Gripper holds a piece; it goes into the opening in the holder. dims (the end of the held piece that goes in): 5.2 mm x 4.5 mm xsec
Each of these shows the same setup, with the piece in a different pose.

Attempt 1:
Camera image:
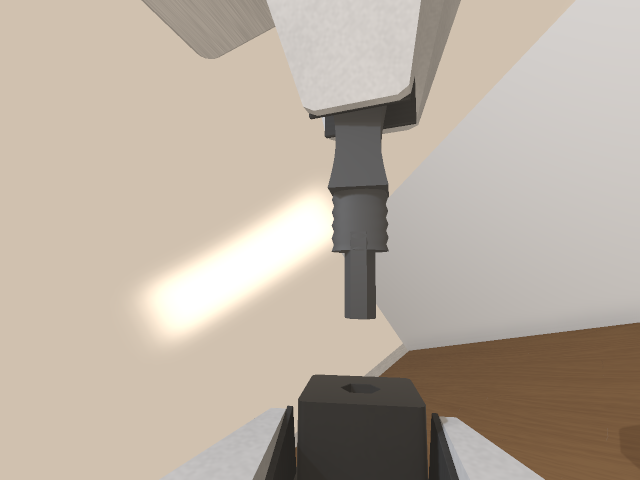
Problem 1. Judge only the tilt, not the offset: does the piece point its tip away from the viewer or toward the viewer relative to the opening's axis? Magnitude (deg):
0°
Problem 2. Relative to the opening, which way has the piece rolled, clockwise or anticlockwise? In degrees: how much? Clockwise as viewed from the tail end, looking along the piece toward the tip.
5° clockwise
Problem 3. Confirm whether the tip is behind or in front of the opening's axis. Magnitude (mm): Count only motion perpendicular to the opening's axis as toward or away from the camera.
2.4 mm behind
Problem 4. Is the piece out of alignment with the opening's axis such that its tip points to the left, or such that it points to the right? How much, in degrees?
0°
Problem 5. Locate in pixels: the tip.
(360, 318)
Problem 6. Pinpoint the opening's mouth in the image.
(360, 388)
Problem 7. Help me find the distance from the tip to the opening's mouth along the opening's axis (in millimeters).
10.2

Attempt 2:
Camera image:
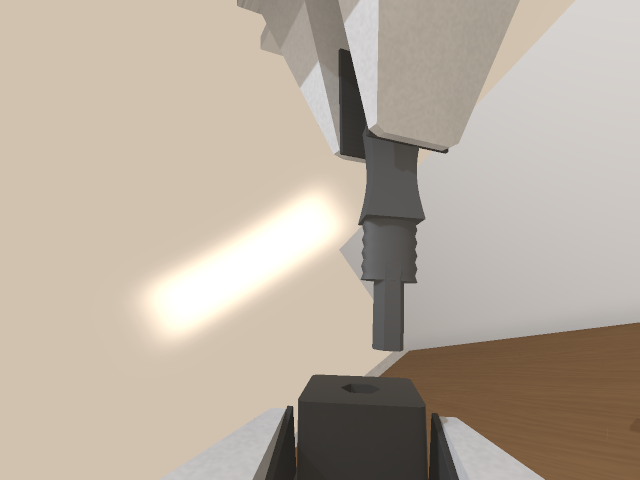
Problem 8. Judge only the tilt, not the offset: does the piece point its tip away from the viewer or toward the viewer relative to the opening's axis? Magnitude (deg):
3° toward
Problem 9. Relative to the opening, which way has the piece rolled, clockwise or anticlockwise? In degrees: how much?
11° anticlockwise
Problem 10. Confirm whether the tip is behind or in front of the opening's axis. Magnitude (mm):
3.1 mm behind
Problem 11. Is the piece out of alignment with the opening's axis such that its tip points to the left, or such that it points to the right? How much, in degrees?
2° left
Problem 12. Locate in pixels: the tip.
(387, 349)
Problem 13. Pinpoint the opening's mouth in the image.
(360, 388)
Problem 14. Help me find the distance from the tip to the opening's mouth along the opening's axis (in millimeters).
5.3

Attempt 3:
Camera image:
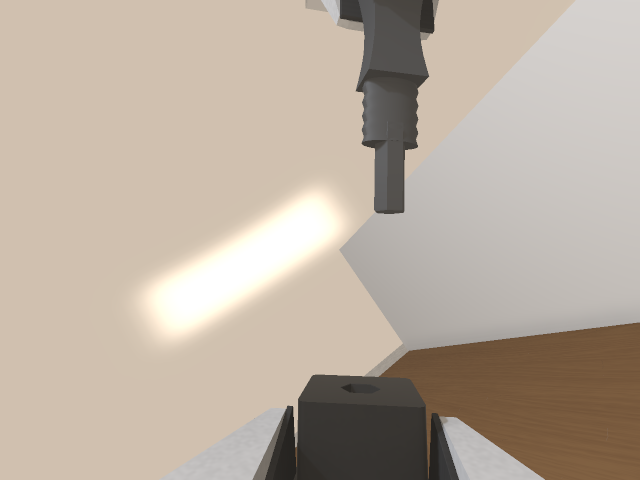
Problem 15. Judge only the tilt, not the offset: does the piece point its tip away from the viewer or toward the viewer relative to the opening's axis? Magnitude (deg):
6° away
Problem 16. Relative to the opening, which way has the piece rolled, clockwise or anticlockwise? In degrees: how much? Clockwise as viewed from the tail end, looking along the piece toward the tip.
17° anticlockwise
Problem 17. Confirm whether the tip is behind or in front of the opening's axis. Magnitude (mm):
0.0 mm
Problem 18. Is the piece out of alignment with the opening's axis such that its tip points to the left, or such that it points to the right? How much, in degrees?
1° left
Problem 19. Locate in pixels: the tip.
(389, 212)
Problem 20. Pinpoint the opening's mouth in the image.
(360, 388)
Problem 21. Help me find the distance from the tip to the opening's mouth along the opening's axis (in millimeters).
27.3

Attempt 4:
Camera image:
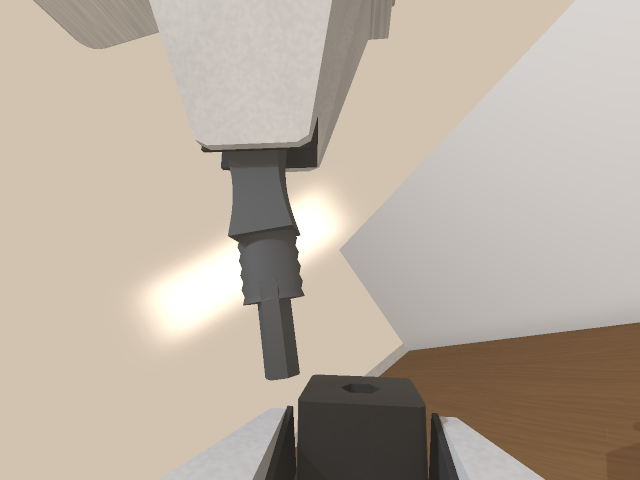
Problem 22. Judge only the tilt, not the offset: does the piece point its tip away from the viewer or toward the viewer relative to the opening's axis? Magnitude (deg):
4° toward
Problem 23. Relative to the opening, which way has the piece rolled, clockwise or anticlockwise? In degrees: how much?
0°
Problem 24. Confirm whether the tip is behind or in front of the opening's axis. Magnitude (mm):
2.8 mm in front
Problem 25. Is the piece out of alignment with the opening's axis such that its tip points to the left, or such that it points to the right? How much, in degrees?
9° right
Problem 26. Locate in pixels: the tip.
(282, 376)
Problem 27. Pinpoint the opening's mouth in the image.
(360, 388)
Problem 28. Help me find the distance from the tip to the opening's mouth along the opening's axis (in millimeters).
2.1

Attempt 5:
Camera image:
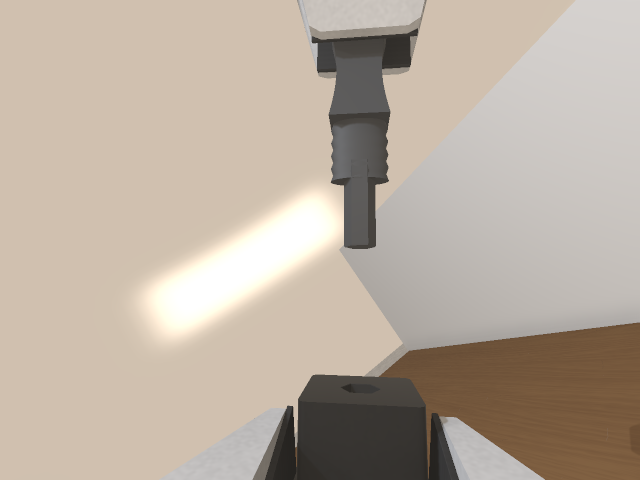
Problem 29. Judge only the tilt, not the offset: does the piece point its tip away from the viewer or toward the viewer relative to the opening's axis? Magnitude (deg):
0°
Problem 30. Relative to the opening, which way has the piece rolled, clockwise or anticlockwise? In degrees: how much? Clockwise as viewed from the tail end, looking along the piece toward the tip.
0°
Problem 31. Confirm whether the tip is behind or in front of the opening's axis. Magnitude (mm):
0.0 mm
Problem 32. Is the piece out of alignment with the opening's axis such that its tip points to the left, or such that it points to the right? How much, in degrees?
0°
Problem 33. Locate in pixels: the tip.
(359, 247)
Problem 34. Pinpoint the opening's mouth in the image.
(360, 388)
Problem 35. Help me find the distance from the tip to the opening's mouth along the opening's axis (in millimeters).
21.6

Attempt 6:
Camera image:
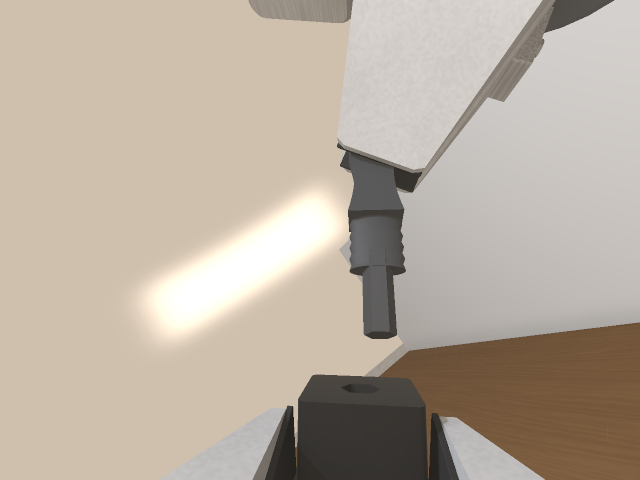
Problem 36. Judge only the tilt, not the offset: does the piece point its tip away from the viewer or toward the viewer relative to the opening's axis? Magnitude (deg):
21° toward
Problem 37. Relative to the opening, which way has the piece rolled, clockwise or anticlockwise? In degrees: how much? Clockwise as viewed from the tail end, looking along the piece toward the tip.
0°
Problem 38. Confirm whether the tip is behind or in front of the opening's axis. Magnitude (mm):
0.5 mm behind
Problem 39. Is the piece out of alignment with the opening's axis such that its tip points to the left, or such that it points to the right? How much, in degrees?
1° right
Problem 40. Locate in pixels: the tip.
(380, 335)
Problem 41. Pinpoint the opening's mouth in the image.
(360, 388)
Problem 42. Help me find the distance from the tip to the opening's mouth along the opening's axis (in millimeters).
7.8
